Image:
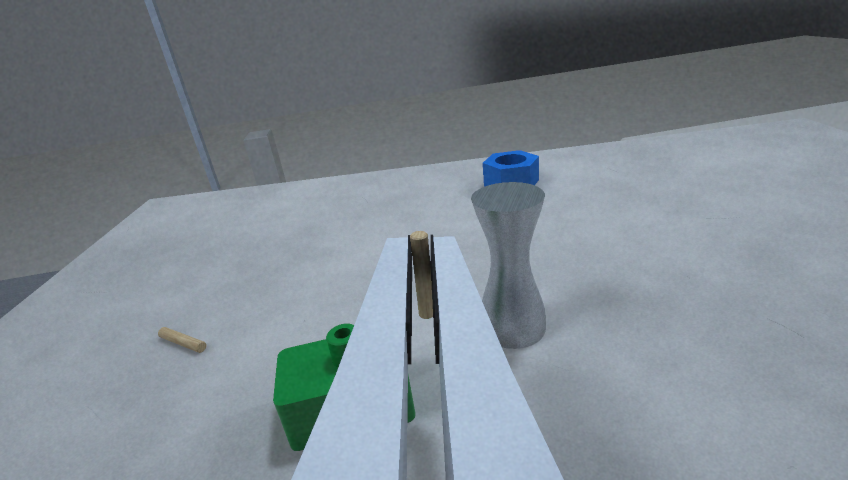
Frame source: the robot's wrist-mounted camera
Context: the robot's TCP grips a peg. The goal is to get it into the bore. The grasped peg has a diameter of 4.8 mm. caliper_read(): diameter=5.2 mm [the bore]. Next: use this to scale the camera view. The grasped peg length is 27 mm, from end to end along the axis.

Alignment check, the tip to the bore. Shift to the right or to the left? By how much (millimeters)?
left, 26.3 mm
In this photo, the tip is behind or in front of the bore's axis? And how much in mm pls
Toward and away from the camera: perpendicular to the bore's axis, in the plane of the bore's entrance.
in front, 9.7 mm
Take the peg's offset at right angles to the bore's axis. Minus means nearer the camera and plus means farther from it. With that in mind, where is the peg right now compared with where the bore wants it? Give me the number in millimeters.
-9.7 mm
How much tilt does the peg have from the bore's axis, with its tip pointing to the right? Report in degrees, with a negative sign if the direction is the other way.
-2
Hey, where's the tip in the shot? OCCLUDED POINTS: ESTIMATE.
(426, 314)
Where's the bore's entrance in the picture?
(342, 333)
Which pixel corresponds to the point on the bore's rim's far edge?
(341, 328)
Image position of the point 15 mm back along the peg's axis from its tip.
(422, 272)
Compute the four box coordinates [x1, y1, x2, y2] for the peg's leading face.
[418, 309, 435, 319]
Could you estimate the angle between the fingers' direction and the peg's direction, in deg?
90 degrees
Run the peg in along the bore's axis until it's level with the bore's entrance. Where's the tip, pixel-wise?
(429, 333)
